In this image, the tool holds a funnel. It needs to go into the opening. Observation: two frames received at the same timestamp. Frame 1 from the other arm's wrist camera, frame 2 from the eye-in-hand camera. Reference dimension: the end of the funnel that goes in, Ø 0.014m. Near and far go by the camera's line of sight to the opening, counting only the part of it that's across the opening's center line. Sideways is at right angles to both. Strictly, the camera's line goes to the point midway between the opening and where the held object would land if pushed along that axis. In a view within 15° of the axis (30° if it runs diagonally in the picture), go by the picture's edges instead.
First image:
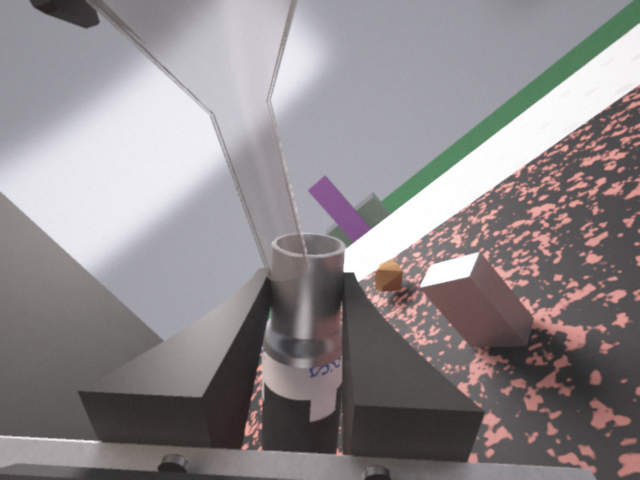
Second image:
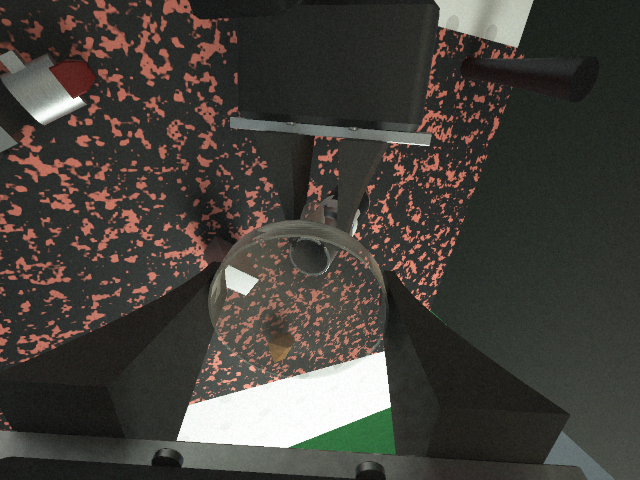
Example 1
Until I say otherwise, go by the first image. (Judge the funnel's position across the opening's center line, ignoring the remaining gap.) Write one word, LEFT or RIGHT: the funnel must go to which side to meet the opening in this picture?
RIGHT
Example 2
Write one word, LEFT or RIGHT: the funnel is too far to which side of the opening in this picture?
LEFT
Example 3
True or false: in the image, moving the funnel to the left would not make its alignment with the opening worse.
False
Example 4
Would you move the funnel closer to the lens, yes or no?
No
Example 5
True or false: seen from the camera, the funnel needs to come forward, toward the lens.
False
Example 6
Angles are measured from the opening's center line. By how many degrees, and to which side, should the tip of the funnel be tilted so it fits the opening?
17° to the left
